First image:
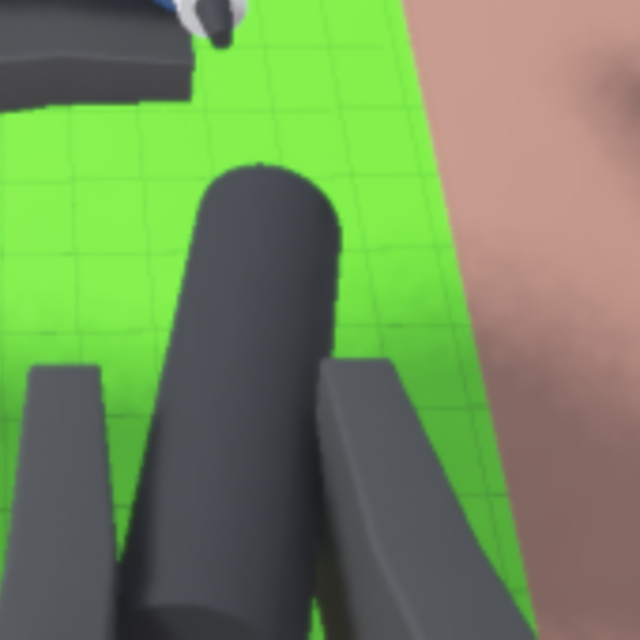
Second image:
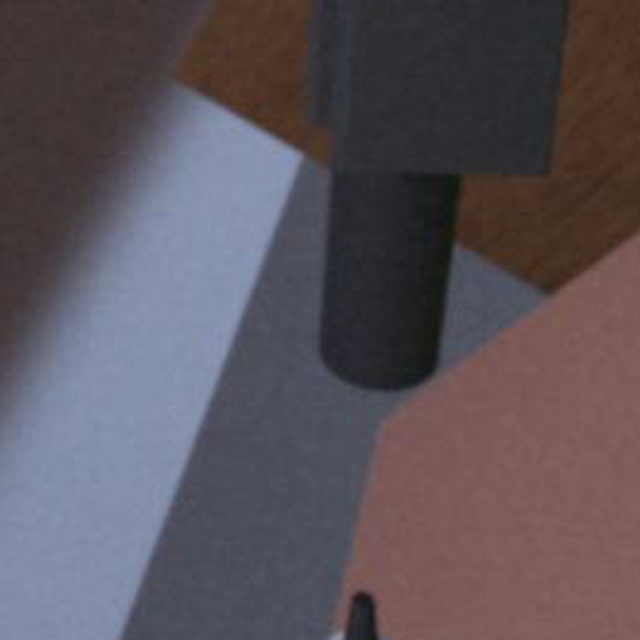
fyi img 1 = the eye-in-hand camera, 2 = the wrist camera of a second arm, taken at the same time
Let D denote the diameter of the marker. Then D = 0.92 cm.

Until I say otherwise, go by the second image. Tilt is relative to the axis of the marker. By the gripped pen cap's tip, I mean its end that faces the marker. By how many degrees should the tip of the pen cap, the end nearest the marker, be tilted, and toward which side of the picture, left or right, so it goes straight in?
2° to the right

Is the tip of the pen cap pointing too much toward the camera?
No

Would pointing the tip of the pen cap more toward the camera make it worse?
No
